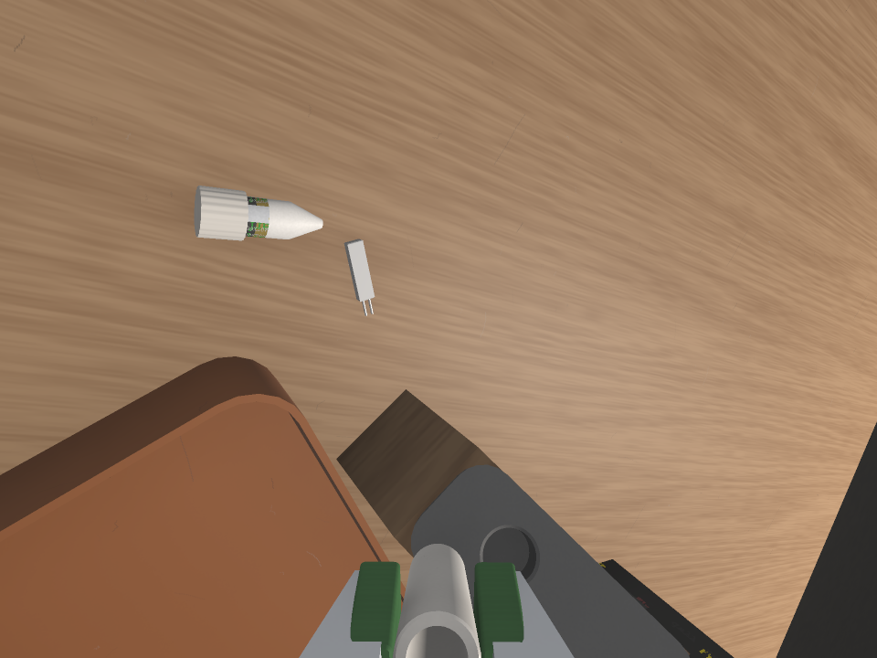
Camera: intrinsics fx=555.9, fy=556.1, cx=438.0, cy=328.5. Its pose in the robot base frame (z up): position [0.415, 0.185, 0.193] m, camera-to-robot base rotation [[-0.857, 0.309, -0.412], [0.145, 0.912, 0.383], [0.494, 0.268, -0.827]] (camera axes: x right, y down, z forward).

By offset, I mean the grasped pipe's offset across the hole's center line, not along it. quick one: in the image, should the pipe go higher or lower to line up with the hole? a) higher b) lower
a
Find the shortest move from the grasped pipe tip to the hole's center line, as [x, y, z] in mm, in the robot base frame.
[-19.5, 0.9, 9.1]
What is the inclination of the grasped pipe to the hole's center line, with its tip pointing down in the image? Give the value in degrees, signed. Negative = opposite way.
-5
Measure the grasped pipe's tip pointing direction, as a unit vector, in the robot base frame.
[-0.35, 0.54, -0.77]
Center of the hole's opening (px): (509, 556)
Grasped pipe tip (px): (437, 572)
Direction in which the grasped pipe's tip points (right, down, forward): [0.00, 0.17, 0.98]
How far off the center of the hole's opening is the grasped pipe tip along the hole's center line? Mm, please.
Unclear from nearly end-on: probably 3 to 22 mm. A look from the side would help.
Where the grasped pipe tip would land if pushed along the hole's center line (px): (437, 567)
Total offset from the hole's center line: 21.6 mm
